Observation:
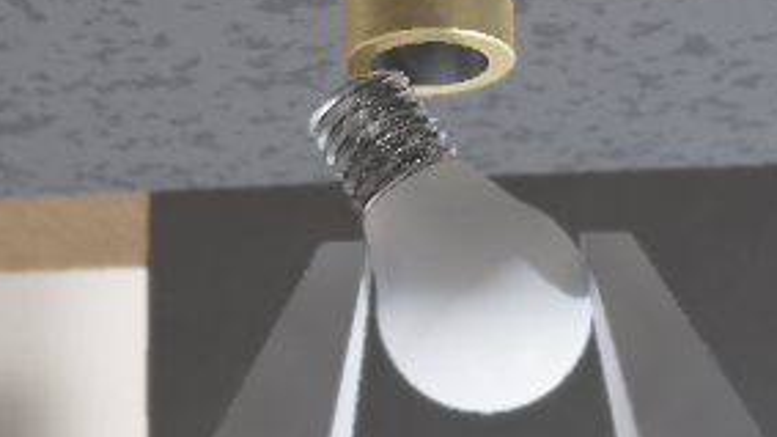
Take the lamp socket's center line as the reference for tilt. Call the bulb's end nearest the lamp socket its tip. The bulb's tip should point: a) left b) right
b

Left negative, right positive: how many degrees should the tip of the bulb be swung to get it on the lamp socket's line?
30°

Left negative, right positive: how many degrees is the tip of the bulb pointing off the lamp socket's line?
-30°

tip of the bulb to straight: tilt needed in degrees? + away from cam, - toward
-4°

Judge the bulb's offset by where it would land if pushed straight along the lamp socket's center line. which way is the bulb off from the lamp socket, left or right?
left

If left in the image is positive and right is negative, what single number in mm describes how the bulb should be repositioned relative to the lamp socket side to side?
-11.1 mm
